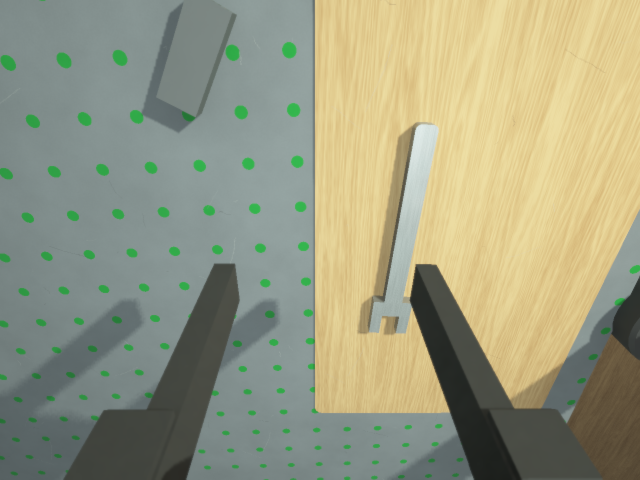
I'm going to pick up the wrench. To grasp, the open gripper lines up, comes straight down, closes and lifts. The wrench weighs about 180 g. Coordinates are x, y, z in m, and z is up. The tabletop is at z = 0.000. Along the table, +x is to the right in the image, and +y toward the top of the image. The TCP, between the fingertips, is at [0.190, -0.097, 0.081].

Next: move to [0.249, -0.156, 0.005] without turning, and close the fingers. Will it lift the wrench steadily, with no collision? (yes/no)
yes

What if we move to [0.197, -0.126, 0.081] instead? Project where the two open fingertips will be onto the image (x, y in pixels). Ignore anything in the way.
[256, 322] and [417, 323]

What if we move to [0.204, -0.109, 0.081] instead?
[266, 298] and [435, 299]

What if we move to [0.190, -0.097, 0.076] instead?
[239, 275] and [409, 276]

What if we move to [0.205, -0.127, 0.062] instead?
[274, 303] and [423, 303]
